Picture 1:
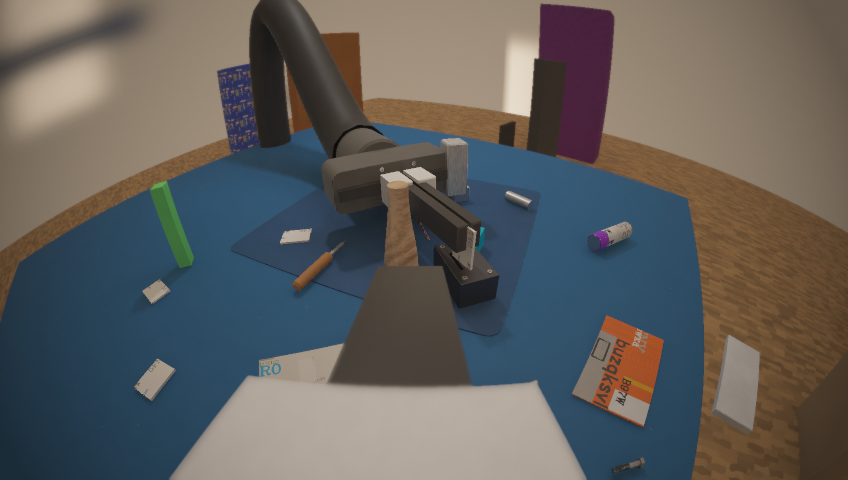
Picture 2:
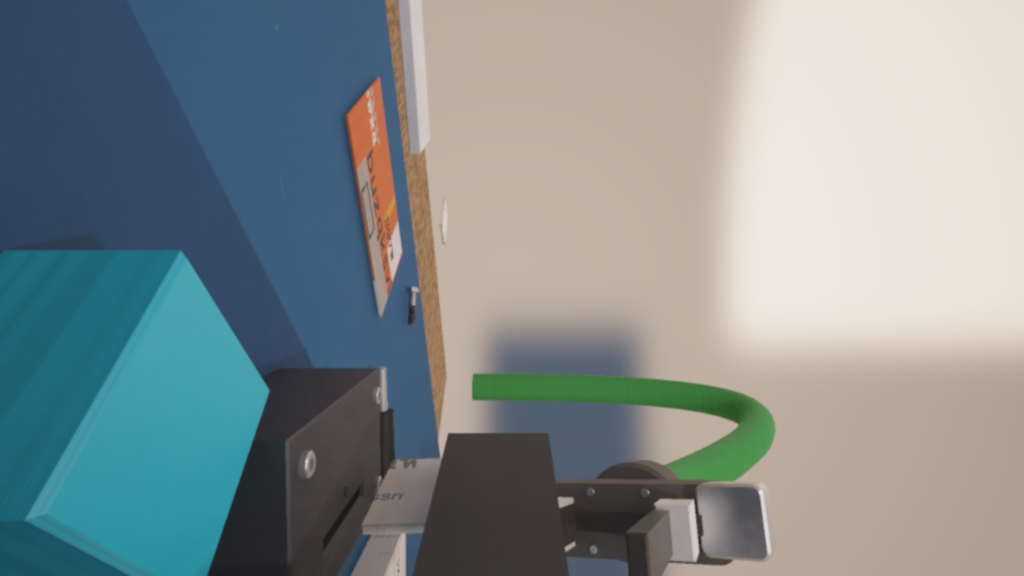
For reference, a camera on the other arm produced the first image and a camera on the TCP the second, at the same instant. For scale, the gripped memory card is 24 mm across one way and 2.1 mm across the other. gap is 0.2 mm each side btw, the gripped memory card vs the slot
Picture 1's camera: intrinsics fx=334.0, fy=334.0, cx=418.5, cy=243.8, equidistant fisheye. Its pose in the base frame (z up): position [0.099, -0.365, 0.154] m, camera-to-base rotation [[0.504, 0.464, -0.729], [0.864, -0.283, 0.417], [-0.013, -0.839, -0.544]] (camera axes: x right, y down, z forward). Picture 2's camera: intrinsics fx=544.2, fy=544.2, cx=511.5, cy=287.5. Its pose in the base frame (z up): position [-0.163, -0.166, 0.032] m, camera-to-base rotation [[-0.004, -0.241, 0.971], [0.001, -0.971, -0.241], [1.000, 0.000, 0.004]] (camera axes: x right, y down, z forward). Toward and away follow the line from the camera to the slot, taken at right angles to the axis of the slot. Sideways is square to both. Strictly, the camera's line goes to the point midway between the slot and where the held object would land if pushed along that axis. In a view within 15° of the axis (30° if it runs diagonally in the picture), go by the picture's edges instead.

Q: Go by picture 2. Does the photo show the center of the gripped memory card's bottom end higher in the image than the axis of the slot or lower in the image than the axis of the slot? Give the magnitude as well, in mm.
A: higher, 4.2 mm
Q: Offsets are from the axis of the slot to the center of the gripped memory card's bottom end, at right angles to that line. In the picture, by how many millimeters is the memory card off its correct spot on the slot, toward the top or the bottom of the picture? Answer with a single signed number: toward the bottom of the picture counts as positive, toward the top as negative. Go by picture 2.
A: -4.2 mm
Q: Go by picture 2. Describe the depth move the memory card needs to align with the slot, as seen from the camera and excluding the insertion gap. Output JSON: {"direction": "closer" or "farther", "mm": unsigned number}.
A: {"direction": "closer", "mm": 8.3}
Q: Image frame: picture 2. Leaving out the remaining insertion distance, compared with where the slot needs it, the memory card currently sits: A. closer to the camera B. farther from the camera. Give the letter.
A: B
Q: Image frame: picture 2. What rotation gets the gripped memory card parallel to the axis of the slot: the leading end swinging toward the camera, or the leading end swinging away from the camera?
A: toward
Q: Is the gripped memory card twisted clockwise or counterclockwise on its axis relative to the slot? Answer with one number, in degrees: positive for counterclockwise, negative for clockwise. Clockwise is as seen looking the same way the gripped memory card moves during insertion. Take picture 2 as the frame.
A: 9
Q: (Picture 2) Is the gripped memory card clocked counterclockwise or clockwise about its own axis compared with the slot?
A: counterclockwise
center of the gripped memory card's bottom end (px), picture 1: (461, 262)
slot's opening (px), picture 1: (456, 260)
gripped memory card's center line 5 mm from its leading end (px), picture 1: (462, 257)
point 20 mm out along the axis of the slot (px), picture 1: (457, 239)
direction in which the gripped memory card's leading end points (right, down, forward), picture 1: [-0.01, 0.87, 0.49]
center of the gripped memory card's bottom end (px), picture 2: (379, 493)
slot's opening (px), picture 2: (345, 516)
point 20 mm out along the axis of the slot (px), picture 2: (449, 515)
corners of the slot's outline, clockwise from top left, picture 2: (362, 484), (362, 495), (324, 556), (324, 541)
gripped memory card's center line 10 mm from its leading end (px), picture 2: (426, 492)
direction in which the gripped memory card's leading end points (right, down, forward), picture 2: [-1.00, 0.04, 0.04]
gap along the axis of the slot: 4.2 mm
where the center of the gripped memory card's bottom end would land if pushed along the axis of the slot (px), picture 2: (359, 493)
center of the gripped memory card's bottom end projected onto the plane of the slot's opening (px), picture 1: (461, 267)
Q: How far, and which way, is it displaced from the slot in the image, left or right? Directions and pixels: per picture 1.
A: 4.6 mm right
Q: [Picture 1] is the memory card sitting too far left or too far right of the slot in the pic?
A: too far right
